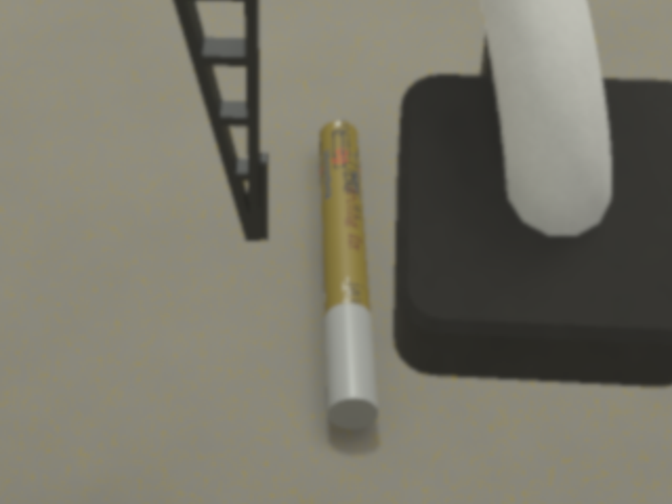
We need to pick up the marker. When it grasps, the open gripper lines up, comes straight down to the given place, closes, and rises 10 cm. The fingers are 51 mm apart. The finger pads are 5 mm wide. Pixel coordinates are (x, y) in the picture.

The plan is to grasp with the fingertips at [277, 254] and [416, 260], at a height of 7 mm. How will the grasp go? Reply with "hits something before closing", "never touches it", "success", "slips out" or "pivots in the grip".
success
